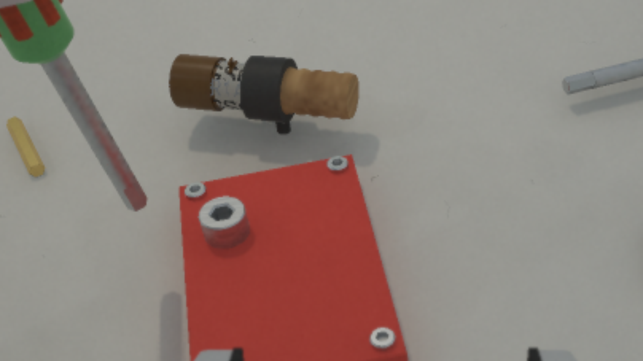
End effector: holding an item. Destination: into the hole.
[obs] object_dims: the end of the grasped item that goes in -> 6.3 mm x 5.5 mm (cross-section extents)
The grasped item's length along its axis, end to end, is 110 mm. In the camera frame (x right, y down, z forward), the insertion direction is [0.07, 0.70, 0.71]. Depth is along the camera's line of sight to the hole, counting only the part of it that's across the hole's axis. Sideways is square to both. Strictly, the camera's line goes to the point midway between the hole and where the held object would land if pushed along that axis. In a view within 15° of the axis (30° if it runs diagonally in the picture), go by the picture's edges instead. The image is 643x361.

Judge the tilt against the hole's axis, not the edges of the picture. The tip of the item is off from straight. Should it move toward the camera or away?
toward

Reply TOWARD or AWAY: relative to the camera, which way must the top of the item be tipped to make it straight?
AWAY

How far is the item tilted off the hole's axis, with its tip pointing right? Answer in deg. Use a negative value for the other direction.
+7

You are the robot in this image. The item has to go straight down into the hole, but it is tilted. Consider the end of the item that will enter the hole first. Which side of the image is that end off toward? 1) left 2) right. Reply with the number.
2

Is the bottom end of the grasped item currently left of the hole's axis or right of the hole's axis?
Left

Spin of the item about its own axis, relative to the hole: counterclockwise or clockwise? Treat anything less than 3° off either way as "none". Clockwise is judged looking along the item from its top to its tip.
Counterclockwise

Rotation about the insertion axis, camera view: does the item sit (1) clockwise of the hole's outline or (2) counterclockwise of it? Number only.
2

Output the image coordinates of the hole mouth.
(221, 211)

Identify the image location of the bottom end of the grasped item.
(138, 204)

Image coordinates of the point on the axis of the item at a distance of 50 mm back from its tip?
(61, 74)

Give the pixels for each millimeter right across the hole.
3.4

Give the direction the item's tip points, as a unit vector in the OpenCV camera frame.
[0.16, 0.61, 0.77]

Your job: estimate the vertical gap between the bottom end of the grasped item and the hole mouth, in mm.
7.7 mm

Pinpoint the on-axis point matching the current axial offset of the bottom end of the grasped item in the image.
(216, 192)

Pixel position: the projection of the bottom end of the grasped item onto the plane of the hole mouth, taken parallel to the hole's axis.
(144, 223)
